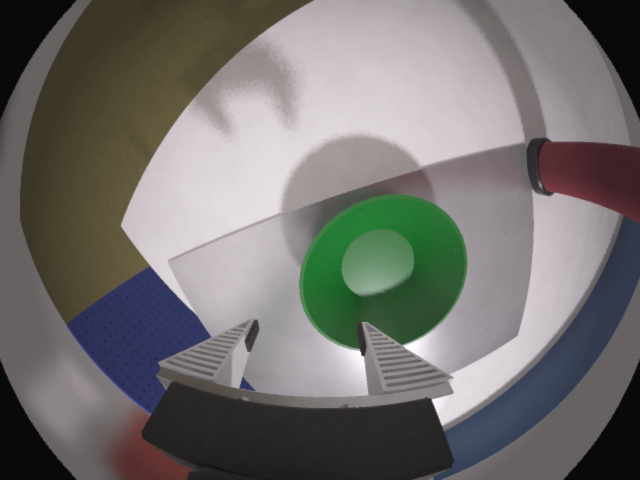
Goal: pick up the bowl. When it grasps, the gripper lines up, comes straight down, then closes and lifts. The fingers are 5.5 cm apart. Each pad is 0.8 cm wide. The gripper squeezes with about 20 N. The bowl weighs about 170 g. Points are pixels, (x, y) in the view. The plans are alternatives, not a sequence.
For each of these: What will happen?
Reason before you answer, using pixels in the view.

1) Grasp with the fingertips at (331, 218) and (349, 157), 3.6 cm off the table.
Way in: a finger hits the bowl at (330, 221).
Answer: A finger hits the bowl on the way in.

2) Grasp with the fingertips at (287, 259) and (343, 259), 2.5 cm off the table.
Way in: clear.
The fingers overlap it by 2.8 cm from their tips.
Width at the pads: 2.5 cm
Once gripped, the pads press on it about 20° from head-on.
Weight: about 170 g
Center of mass: (383, 273), 7.1 cm horizontally from the middle of where it's gripped
That's more twist than the pads can resist.
Answer: It swings in the fingers, since they grip too far from its center of mass.
